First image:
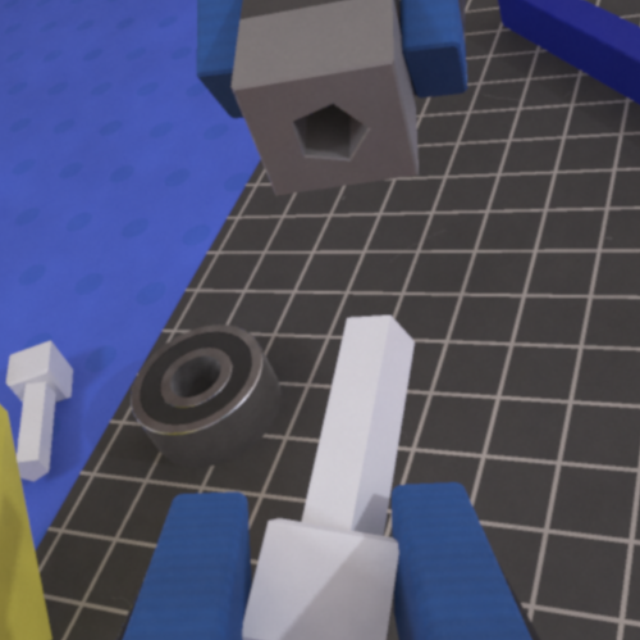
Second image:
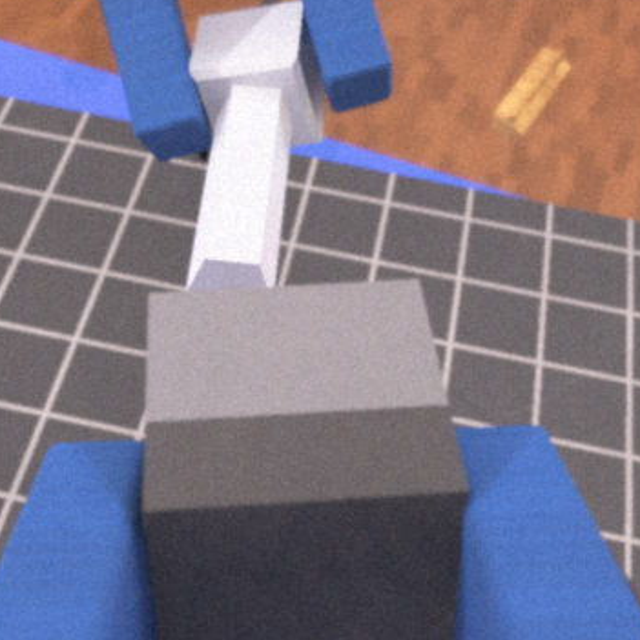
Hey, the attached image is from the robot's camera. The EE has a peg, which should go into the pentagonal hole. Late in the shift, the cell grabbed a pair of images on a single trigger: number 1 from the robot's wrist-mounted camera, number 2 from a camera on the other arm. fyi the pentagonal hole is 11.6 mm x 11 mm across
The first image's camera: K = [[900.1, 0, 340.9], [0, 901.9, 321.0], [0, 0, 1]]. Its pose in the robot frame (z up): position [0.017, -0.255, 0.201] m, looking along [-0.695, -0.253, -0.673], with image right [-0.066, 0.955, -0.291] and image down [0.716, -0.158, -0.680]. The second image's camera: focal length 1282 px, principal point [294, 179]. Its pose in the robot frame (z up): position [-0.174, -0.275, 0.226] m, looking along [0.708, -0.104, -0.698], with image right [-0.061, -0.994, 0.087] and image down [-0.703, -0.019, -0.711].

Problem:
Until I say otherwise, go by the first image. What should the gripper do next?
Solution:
Tilt the peg's rear end 9 degrees right and 4 degrees away from the camera, pivoting on its tip. Roll it 13 degrees counterclockwise, as seen from its rear end. Move the peg 8 mm left and 12 mm towards the camera. Then guide it straight in.
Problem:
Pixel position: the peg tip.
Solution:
[377, 336]
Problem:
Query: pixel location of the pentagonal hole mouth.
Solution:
[329, 134]
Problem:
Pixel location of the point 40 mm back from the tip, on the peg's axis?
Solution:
[326, 596]
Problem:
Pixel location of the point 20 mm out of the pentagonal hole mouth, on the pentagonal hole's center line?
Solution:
[326, 233]
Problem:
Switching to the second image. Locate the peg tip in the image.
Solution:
[230, 287]
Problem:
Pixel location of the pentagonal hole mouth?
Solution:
[285, 378]
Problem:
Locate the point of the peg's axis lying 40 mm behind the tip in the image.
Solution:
[259, 87]
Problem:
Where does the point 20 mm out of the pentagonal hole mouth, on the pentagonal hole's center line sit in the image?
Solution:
[272, 248]
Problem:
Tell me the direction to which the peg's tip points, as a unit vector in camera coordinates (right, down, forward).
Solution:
[-0.07, 0.65, -0.75]
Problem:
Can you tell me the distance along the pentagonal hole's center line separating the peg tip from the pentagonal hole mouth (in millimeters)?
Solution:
30 mm
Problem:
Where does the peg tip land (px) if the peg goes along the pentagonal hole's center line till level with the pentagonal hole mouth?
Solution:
[239, 475]
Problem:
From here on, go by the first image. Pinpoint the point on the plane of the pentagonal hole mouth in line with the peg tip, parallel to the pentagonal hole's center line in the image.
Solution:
[376, 188]
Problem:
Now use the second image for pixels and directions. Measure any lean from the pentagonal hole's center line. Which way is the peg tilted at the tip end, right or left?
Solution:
Left
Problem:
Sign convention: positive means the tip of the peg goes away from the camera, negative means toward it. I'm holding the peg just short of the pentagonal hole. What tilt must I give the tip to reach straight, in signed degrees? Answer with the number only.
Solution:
-5
